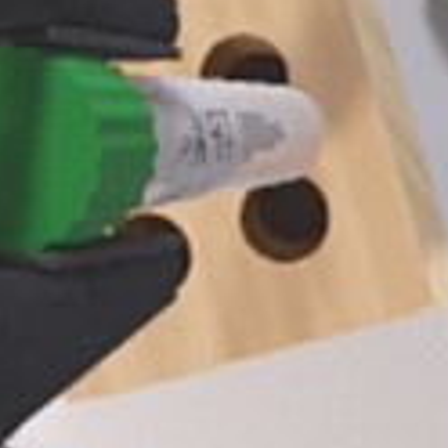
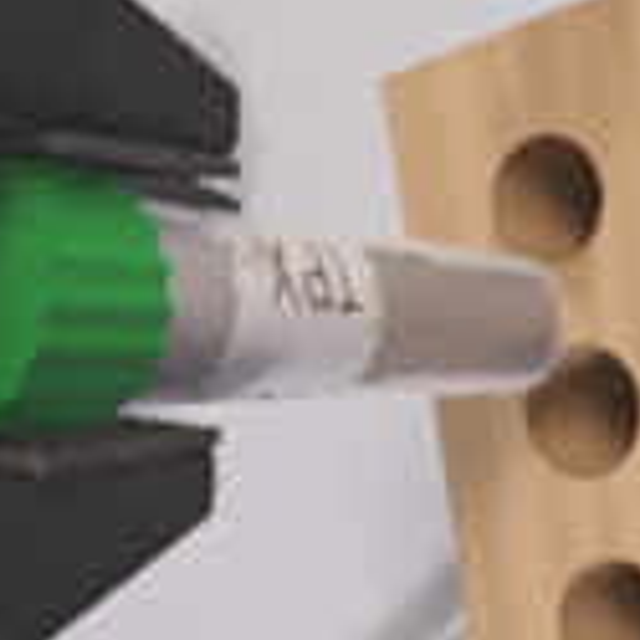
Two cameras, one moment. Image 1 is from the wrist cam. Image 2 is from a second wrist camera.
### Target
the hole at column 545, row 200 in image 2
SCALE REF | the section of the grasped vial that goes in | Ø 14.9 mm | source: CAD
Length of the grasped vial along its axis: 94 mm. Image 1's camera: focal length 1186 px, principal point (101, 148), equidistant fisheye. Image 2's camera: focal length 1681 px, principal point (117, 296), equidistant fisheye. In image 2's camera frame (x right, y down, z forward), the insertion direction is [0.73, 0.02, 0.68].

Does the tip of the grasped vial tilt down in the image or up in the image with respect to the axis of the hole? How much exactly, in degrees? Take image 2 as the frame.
1° down

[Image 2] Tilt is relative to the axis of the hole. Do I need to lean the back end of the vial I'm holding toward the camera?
No.

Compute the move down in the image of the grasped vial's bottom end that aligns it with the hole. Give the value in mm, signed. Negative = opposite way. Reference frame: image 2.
-13.9

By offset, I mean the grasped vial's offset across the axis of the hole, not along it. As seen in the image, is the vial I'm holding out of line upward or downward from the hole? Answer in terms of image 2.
downward

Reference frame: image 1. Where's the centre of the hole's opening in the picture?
(284, 217)

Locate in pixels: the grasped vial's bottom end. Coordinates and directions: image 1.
(281, 133)

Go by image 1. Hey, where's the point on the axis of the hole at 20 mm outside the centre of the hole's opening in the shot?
(277, 225)

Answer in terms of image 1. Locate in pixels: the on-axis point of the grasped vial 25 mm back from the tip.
(236, 136)

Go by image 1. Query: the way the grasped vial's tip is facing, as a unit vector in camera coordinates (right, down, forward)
[0.40, -0.03, 0.92]

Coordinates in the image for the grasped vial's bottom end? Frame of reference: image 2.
(510, 323)

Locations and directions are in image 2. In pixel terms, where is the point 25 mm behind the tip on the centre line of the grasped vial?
(413, 318)

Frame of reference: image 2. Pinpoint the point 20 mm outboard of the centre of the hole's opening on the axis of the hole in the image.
(442, 187)

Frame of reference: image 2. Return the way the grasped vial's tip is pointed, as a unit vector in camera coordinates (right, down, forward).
[0.58, 0.03, 0.81]

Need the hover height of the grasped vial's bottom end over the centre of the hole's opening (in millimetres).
6.0

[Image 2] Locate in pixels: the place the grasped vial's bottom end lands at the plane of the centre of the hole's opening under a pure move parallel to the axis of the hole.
(539, 324)

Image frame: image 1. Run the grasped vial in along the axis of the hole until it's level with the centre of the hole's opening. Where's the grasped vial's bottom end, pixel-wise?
(283, 133)

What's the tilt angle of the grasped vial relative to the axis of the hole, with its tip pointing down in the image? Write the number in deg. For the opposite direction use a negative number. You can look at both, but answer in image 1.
-1

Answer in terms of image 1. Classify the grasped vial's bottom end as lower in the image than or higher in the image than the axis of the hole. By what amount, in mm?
13.9 mm higher
